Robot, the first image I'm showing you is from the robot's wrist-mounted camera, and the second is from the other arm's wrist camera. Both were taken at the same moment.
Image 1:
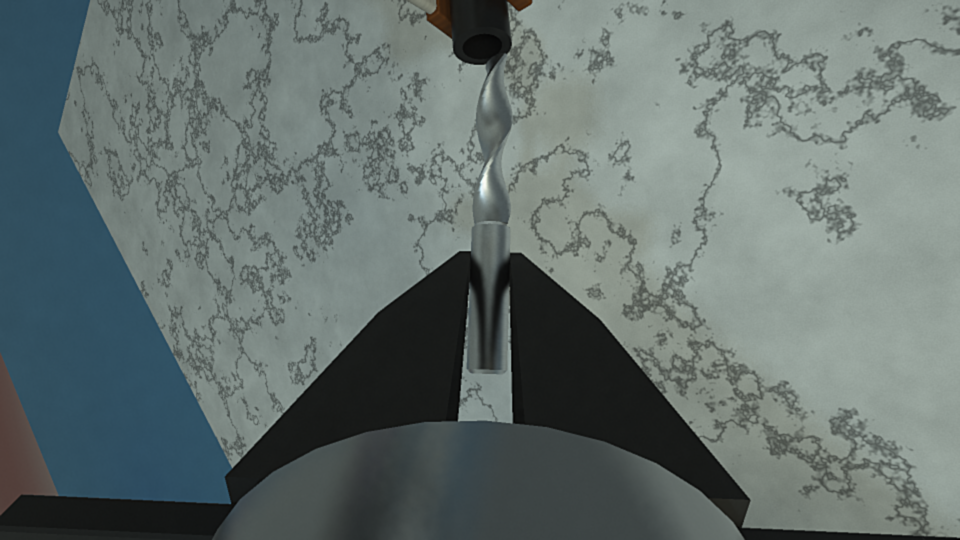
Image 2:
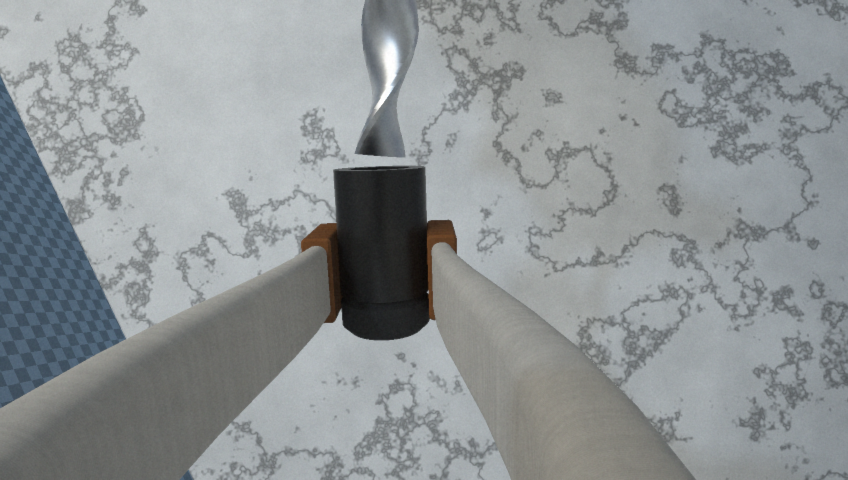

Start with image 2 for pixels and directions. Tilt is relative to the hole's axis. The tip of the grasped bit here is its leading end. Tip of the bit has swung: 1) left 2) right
1

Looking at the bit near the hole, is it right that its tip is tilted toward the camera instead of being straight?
No

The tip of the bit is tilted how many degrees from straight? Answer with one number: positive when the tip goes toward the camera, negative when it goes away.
-1.9°

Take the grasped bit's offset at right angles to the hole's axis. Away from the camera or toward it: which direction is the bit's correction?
Toward the camera.
